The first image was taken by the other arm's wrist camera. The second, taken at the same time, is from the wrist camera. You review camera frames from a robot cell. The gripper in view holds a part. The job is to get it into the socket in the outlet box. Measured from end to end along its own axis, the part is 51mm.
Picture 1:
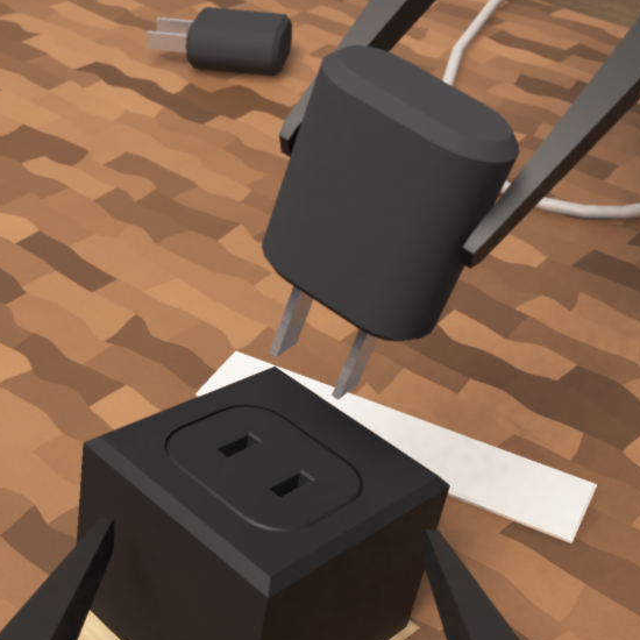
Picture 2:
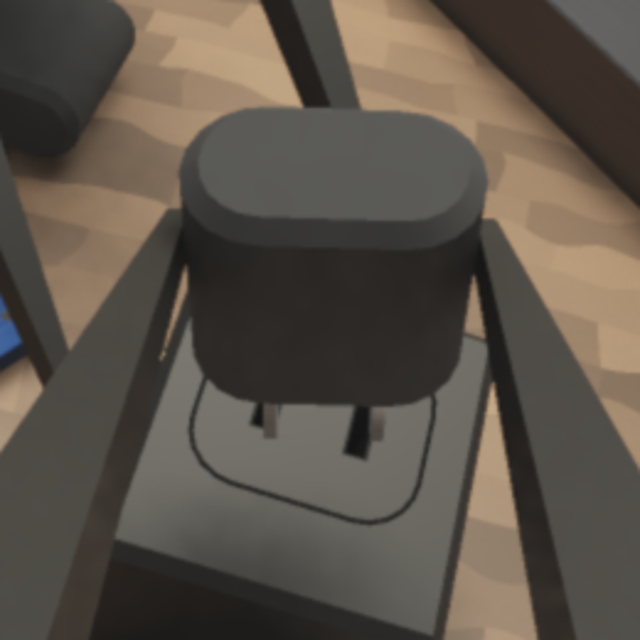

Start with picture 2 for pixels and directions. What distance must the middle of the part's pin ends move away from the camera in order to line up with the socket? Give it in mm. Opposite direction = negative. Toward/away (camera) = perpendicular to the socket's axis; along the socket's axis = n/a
+8.0
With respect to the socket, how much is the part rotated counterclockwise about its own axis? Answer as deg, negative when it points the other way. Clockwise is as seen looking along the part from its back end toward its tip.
+12
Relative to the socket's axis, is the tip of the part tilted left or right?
Right
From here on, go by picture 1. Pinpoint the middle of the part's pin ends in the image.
(313, 370)
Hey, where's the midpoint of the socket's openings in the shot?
(264, 463)
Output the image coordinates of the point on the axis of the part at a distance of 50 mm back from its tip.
(422, 98)
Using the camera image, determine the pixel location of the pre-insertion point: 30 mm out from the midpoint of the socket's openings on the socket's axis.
(292, 307)
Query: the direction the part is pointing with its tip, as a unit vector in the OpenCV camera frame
[-0.31, 0.74, 0.60]
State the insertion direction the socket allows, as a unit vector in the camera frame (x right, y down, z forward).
[-0.18, 0.84, 0.51]
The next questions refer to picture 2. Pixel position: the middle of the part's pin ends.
(324, 417)
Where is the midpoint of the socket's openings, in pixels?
(315, 415)
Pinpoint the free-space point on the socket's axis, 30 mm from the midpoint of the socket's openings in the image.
(364, 304)
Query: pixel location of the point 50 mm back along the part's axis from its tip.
(334, 169)
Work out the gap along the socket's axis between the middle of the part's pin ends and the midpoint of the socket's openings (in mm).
15.9 mm
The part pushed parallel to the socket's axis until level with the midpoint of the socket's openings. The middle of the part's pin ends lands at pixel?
(300, 471)
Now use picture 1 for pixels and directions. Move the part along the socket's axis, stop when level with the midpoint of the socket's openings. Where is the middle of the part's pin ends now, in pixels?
(297, 447)
